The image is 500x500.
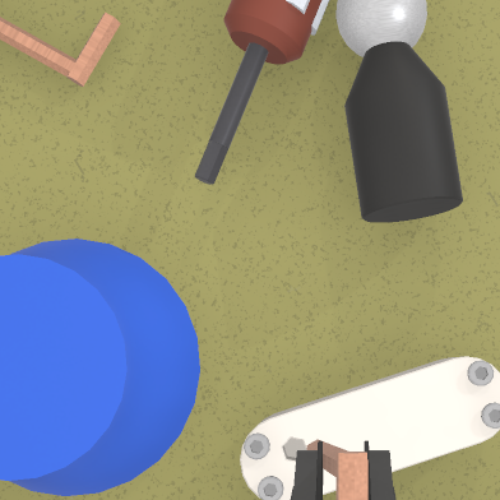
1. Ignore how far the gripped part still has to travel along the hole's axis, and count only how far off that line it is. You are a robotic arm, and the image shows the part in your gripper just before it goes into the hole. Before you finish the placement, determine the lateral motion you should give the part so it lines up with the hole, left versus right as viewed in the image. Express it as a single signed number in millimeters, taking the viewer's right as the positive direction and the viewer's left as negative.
-5.6 mm
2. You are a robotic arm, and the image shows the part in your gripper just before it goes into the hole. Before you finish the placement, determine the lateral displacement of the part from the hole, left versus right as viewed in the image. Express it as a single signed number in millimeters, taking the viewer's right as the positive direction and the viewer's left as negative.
+5.6 mm
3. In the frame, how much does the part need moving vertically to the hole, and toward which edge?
1.4 mm, toward the bottom edge
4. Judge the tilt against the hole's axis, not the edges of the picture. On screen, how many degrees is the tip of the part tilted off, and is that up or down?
3°, down
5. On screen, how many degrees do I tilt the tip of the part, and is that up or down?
3°, up
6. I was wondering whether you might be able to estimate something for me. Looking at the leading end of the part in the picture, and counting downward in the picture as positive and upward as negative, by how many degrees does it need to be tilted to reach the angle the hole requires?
-3°
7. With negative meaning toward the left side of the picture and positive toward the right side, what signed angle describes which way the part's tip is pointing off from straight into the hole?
-7°
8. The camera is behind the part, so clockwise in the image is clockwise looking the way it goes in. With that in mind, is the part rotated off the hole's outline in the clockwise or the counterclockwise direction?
It's rotated off in the clockwise direction.
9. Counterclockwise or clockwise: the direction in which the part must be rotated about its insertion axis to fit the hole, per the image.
counterclockwise
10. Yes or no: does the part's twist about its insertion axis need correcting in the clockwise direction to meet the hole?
No
